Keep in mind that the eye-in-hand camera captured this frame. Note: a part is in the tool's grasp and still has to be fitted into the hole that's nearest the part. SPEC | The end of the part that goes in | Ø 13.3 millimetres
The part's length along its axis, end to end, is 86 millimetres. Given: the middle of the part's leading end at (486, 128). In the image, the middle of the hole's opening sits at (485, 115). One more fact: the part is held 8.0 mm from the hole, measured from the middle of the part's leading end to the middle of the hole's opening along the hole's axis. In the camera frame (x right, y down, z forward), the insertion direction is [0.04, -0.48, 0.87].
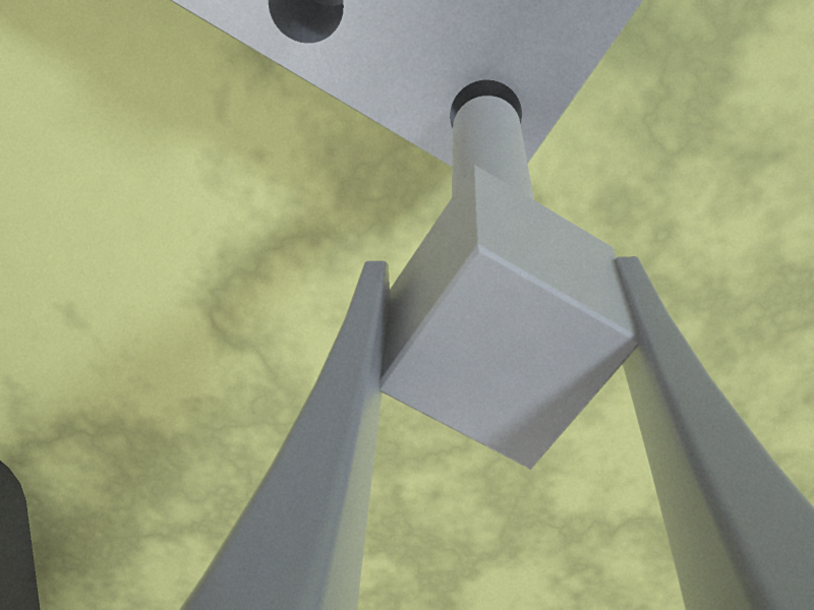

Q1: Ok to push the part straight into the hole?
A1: Yes. It's lined up and straight, so slide it straight in.
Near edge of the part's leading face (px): (484, 96)
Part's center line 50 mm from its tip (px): (495, 235)
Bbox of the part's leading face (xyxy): [453, 96, 520, 160]
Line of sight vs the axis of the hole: 18°
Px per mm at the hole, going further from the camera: 4.7
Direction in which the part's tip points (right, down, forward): [0.04, -0.48, 0.87]
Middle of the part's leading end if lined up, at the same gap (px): (486, 127)
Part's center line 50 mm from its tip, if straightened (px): (494, 235)
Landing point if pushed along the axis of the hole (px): (485, 116)
